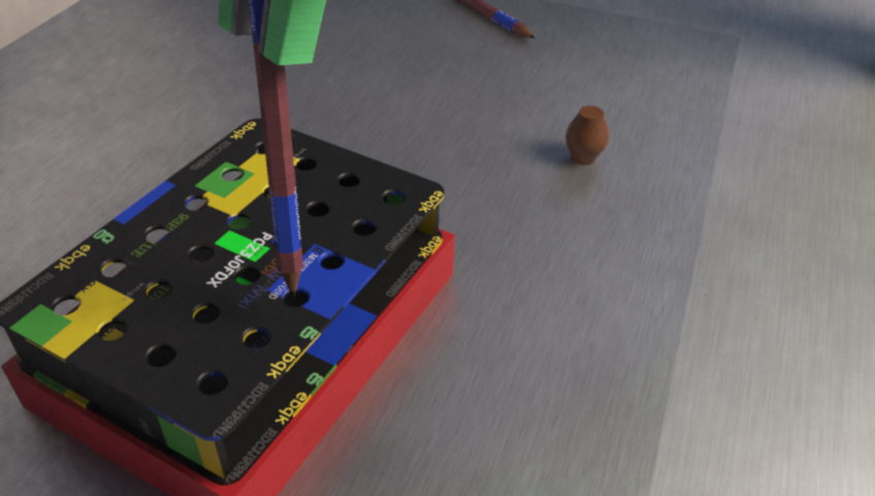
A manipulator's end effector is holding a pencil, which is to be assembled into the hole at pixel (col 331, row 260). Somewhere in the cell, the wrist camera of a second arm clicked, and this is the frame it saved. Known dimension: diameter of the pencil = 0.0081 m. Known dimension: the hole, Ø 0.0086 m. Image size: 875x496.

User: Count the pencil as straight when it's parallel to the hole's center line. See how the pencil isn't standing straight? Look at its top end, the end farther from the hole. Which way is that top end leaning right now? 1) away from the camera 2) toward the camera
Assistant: 1
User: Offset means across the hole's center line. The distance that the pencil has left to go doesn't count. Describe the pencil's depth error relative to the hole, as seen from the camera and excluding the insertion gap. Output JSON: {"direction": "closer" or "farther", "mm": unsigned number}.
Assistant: {"direction": "closer", "mm": 27.3}
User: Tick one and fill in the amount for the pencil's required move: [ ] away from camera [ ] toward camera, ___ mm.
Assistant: Away from camera, 27.3 mm
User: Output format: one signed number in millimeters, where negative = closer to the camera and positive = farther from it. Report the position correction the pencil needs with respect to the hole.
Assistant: 27.3
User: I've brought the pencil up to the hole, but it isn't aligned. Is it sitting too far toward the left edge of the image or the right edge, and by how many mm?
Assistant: The left edge, 14.1 mm
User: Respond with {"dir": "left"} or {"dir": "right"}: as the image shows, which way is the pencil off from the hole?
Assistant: {"dir": "left"}
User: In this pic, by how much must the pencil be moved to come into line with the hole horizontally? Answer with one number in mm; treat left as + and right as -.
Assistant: -14.1 mm
